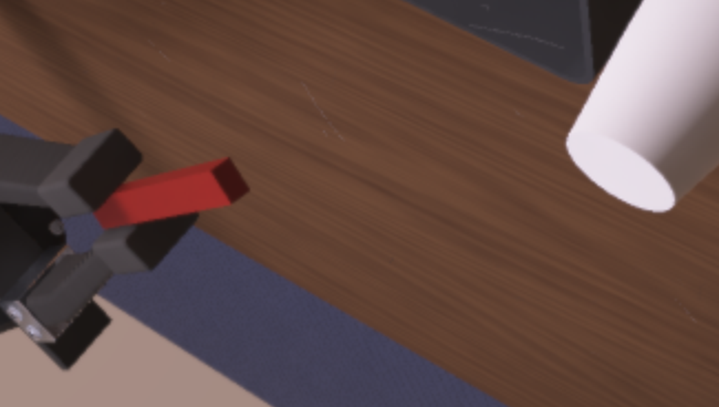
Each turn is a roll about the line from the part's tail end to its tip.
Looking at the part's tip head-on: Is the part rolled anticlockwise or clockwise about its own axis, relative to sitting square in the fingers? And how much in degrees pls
Clockwise, 12 degrees
